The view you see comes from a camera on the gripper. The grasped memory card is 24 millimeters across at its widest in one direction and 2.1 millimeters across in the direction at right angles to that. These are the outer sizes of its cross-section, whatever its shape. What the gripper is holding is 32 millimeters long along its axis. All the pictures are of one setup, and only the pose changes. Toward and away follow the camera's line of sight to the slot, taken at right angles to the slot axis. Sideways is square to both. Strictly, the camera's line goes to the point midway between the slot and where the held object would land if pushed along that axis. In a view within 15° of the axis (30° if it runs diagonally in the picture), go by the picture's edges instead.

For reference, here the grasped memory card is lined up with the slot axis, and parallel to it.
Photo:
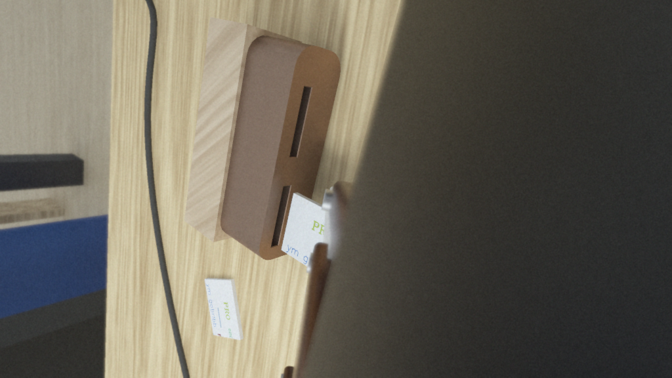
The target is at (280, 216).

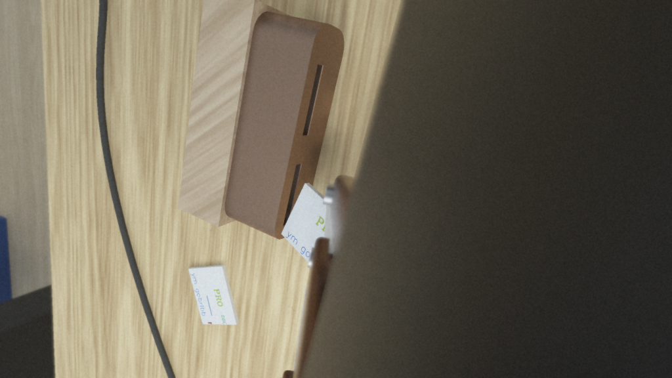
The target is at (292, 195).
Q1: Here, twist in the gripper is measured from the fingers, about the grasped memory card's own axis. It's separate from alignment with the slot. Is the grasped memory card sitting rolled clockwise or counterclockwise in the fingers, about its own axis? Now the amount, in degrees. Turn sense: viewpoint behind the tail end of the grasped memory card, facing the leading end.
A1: Clockwise, 2°

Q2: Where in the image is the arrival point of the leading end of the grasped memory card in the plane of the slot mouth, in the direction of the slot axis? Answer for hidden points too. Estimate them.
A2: (284, 204)

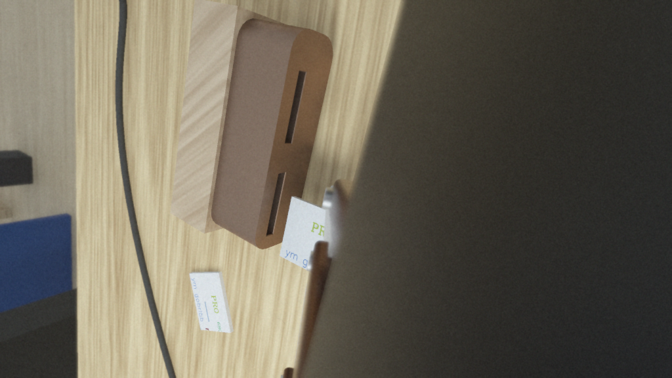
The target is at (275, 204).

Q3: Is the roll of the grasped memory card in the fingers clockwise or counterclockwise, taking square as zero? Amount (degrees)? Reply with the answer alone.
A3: Clockwise, 5°

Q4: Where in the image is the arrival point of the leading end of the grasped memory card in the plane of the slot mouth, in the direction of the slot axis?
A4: (274, 219)

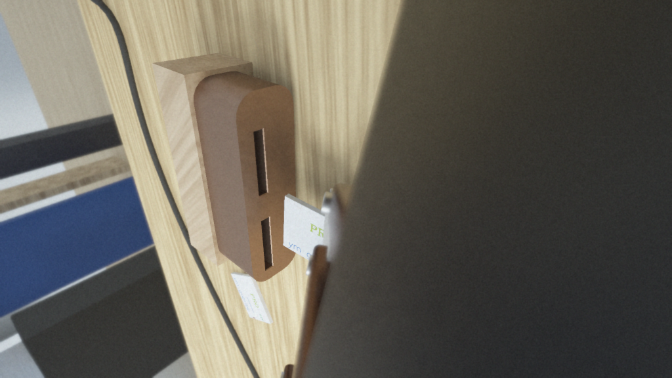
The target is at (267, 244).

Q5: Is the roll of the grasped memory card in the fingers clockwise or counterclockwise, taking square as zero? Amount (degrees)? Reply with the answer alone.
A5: Counterclockwise, 19°

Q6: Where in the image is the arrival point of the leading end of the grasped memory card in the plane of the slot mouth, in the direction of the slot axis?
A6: (268, 209)

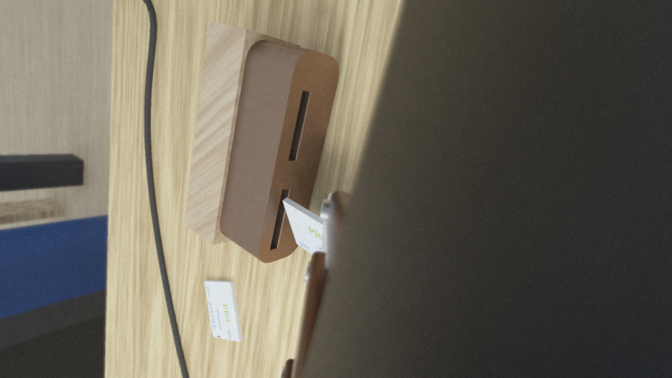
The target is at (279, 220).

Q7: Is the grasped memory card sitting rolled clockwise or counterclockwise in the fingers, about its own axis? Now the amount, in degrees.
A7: Counterclockwise, 32°

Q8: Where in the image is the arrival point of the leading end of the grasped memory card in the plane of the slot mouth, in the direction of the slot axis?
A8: (283, 216)

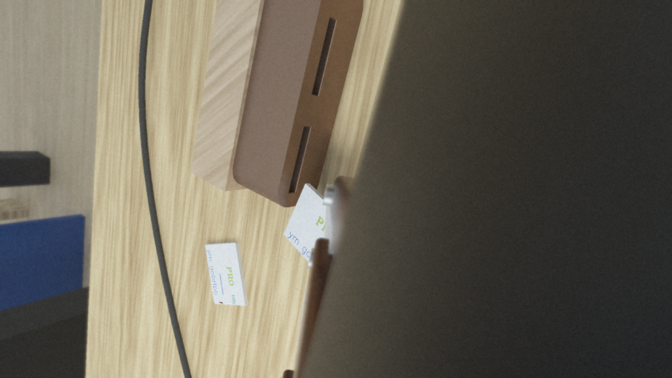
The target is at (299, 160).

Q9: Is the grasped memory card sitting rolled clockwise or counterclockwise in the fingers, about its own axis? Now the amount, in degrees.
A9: Clockwise, 1°

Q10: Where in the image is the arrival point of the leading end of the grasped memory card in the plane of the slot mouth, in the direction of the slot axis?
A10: (290, 206)

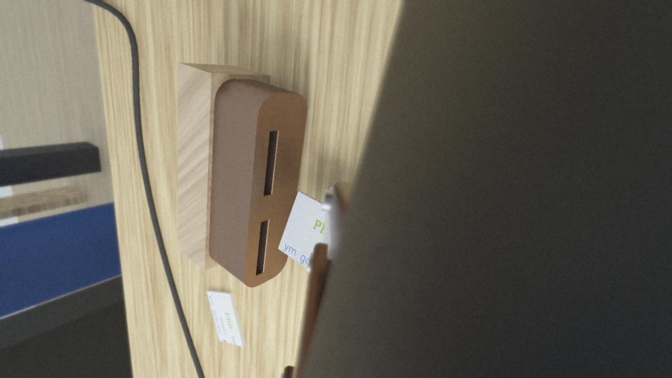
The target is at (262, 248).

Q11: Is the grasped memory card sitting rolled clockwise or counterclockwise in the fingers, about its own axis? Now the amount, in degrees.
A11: Clockwise, 9°

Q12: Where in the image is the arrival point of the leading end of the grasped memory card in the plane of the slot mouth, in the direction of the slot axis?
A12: (269, 208)

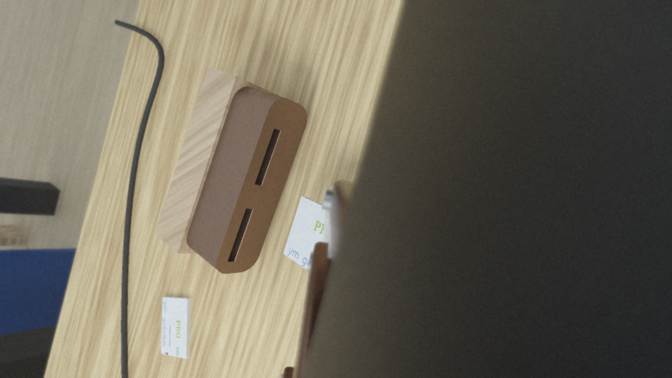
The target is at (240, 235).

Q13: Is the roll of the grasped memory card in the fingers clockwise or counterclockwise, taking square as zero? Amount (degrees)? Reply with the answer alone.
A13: Clockwise, 11°

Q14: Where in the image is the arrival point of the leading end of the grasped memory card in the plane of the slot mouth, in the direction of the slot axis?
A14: (248, 197)
